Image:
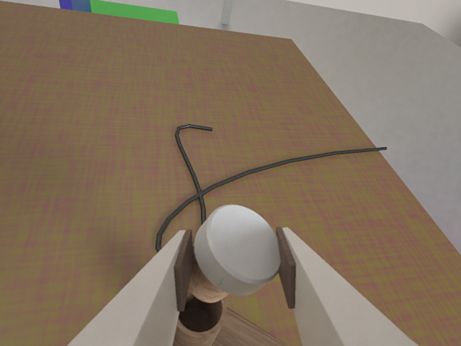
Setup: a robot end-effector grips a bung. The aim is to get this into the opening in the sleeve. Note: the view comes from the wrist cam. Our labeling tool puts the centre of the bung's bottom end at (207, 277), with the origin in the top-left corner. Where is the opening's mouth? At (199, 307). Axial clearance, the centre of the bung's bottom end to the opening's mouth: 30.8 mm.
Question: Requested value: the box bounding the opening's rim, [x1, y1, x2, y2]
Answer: [176, 284, 222, 332]

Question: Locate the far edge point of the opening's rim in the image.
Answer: (206, 285)

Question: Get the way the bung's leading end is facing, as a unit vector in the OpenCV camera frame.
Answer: [-0.49, 0.63, 0.60]

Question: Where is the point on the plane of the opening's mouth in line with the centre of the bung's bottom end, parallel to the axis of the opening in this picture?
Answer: (198, 306)

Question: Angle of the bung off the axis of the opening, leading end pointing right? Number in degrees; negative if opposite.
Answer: -17.3

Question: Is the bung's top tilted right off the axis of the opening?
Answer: Yes

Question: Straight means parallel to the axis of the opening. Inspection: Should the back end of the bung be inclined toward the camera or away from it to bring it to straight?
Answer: The back end should be inclined 5.8° toward the camera.

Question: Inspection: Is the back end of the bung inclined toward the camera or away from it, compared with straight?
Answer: The back end is inclined 5.8° away from the camera.
